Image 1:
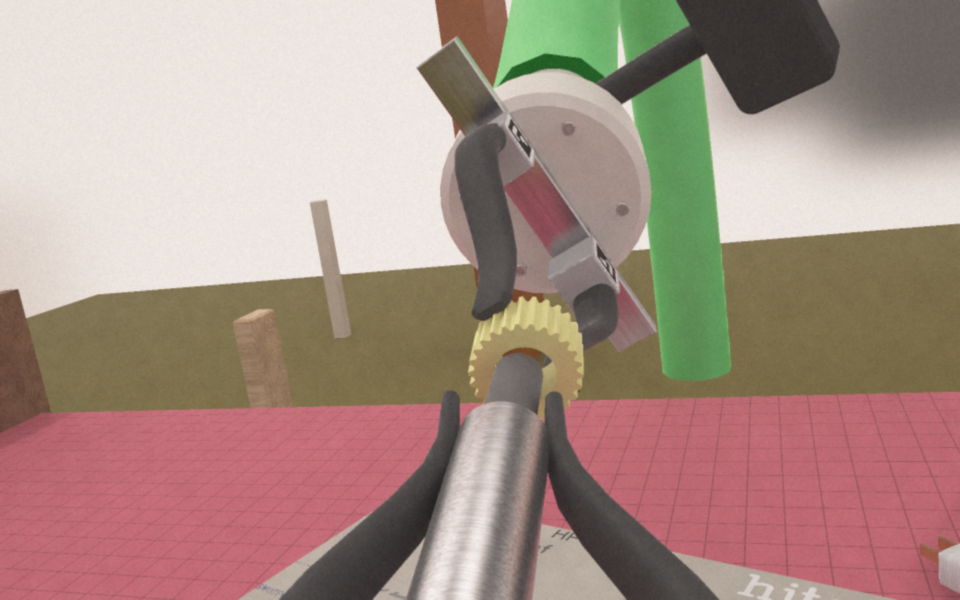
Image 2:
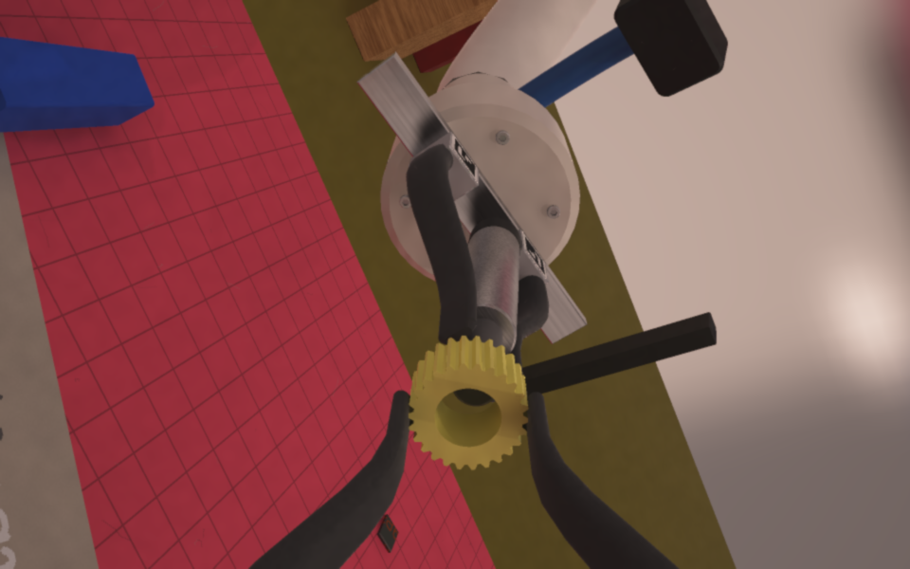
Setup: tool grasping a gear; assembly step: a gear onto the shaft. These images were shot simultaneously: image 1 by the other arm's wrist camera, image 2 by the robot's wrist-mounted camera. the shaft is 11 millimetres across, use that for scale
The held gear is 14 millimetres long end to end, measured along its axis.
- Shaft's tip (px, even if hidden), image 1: (519, 373)
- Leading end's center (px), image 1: (525, 374)
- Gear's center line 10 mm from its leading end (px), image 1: (527, 352)
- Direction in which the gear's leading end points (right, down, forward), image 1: [-0.11, 0.44, -0.89]
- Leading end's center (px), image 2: (468, 386)
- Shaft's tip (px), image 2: (475, 387)
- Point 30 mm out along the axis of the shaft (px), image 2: (464, 462)
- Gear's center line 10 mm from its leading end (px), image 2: (468, 409)
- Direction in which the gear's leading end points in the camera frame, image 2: [0.02, -0.36, 0.93]
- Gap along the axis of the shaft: 0.0010 m
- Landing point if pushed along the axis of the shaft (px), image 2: (468, 384)
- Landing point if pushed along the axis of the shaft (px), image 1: (524, 377)
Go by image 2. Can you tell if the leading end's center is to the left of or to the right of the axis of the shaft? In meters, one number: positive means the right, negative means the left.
-0.0015
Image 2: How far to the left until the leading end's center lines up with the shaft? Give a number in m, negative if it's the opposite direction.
-0.0015
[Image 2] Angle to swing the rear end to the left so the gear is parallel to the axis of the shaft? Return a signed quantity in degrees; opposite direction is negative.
4
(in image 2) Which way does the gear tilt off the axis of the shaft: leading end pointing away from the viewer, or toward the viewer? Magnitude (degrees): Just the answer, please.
1° away
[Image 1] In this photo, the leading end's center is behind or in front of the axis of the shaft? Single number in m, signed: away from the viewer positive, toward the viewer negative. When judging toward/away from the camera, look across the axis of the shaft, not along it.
0.0006
